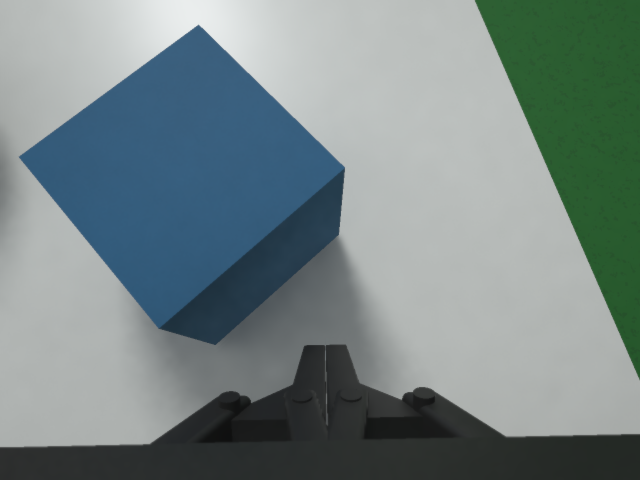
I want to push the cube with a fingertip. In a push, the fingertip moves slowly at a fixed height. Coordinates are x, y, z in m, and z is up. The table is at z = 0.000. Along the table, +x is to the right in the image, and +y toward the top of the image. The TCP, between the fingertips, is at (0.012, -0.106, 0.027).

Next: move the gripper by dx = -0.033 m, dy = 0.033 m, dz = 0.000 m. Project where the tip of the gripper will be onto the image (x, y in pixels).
(214, 251)

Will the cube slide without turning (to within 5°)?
No
